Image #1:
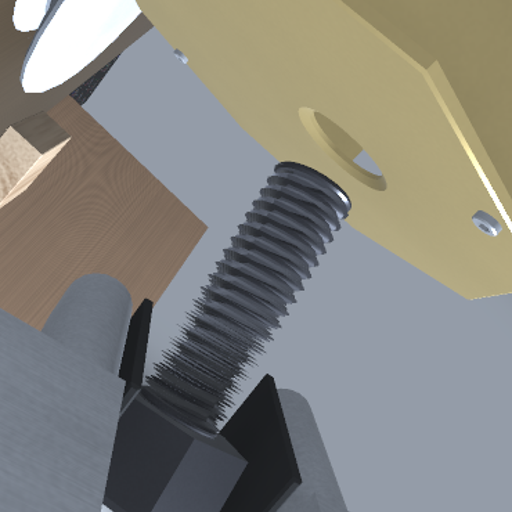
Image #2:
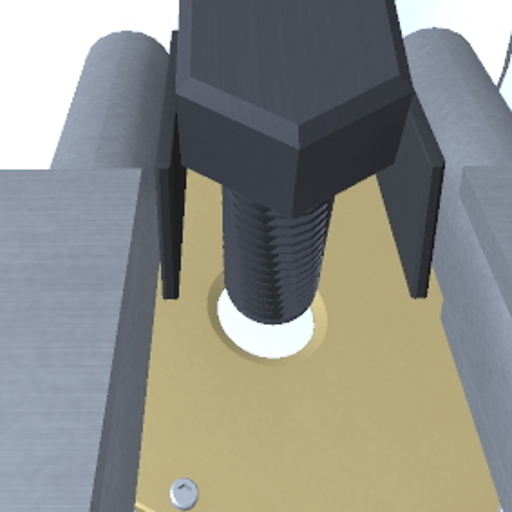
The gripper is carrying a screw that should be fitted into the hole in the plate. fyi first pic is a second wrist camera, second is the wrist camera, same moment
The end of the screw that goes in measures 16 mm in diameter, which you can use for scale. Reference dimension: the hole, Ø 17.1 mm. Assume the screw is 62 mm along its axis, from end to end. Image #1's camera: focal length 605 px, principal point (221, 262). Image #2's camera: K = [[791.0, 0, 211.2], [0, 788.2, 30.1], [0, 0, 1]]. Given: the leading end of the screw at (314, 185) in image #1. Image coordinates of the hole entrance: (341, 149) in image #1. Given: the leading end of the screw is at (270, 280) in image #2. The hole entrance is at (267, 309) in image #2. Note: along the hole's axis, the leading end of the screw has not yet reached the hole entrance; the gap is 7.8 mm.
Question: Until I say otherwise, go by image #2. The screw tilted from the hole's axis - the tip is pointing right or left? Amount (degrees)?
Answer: 5 degrees right
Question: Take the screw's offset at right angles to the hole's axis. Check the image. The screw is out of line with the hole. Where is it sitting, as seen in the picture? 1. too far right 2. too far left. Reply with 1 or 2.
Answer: 2
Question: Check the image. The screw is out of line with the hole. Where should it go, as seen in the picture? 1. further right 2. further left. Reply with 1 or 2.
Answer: 1
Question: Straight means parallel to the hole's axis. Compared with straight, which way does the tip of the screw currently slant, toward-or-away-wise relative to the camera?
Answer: Away from the camera
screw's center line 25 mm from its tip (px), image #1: (242, 303)
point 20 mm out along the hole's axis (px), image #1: (264, 231)
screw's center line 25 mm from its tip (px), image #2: (276, 204)
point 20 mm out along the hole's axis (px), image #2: (290, 234)
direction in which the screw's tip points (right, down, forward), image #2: [0.02, 0.67, 0.74]
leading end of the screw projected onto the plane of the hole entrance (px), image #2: (262, 308)
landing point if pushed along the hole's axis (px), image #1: (344, 153)
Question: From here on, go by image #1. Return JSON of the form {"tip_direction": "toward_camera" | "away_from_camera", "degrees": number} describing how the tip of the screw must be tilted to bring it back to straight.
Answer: {"tip_direction": "toward_camera", "degrees": 9}
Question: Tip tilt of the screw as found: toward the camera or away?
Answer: As found, the tip is tilted 9° away from the camera.
